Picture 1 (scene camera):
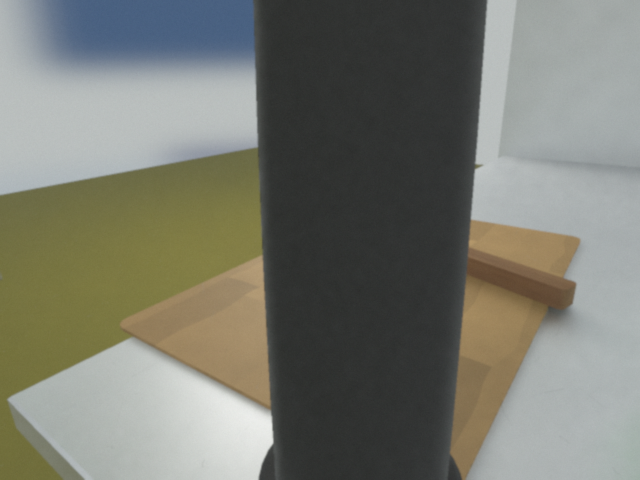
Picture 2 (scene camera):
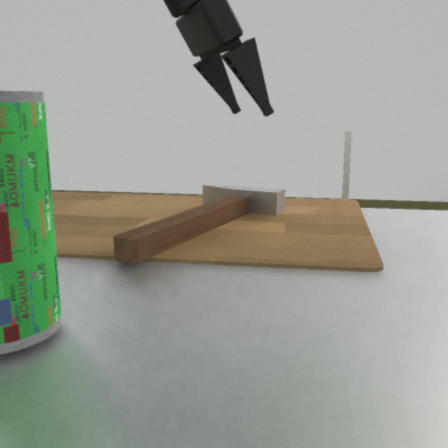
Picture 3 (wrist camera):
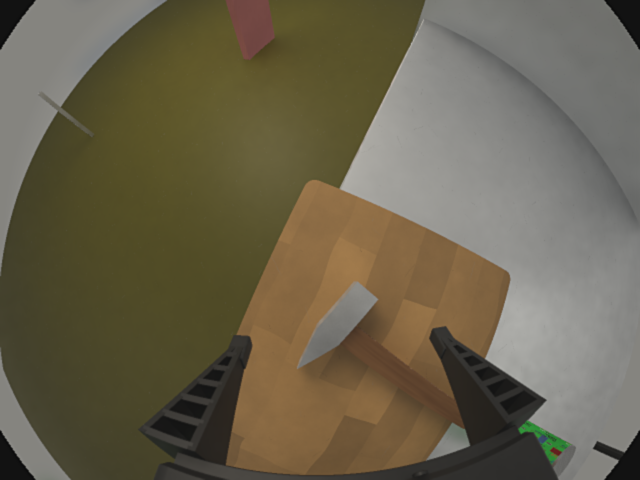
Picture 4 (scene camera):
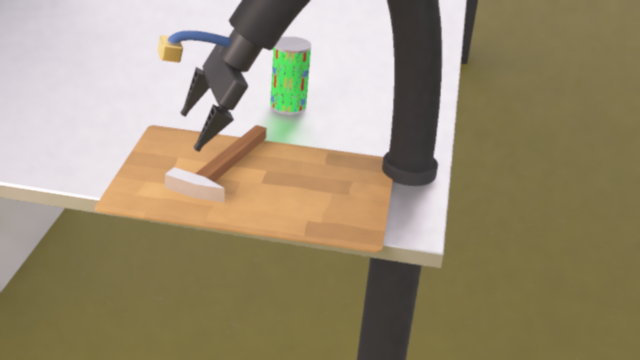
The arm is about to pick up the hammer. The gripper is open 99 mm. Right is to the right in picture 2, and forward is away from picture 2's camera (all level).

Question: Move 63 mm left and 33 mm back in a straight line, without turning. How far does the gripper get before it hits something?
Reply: All the way
